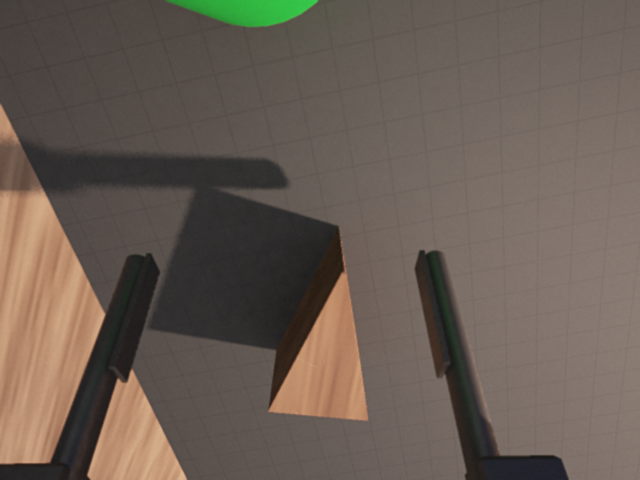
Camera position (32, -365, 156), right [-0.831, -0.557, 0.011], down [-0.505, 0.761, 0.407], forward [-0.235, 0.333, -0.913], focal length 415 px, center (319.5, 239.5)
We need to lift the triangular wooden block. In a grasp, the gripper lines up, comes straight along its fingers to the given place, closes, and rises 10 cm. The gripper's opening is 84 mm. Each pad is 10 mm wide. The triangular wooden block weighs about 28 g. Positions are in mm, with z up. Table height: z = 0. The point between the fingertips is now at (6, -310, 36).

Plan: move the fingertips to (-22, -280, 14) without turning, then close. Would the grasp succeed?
Yes.
